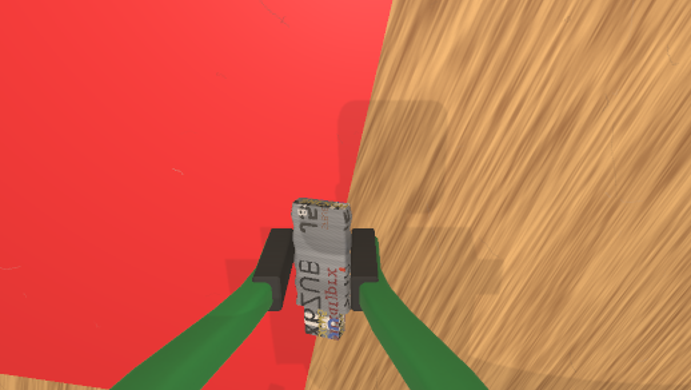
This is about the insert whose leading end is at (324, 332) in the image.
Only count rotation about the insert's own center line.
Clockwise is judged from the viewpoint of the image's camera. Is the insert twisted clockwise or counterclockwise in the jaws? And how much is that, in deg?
Clockwise, 20.0 degrees
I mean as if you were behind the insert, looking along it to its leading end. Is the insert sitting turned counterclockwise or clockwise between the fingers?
Clockwise
